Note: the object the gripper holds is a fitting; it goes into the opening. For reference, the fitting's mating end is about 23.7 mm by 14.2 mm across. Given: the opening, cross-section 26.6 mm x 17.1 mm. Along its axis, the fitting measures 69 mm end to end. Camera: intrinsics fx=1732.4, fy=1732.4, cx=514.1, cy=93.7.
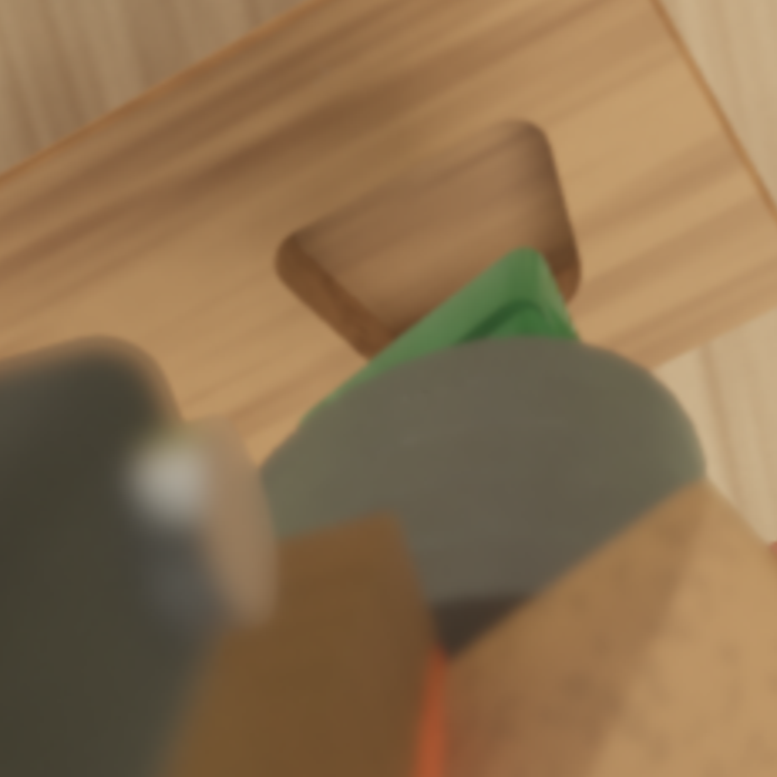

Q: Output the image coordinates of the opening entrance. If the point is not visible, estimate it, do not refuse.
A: [443, 261]
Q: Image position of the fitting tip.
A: [466, 395]
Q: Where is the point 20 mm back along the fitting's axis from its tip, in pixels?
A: [452, 519]
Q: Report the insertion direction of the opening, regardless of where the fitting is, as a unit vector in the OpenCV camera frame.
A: [0.05, -0.27, 0.96]
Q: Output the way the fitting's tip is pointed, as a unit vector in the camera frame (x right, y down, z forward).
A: [0.02, -0.23, 0.97]
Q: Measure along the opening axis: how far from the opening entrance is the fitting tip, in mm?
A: 17 mm
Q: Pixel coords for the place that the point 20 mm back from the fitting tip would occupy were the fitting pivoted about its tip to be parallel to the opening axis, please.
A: [442, 529]
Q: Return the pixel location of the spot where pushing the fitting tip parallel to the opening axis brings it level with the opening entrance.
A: [482, 308]
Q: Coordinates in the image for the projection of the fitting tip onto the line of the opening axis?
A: [422, 344]
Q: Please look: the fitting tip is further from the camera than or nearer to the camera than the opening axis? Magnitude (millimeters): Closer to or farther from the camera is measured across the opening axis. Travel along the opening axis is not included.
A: 3 mm further
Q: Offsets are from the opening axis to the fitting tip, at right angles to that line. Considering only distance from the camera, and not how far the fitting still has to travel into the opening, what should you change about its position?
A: Move it closer to the camera
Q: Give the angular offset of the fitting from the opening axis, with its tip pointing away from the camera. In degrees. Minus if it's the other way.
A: 2.5
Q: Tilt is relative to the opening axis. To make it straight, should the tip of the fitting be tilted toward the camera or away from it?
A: The tip should be tilted 2.5° toward the camera.
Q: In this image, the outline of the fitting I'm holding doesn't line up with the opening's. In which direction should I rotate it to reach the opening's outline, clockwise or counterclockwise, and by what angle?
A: Clockwise, 10.1°.
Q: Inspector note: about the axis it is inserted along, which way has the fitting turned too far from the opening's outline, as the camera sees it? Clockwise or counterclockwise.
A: counterclockwise
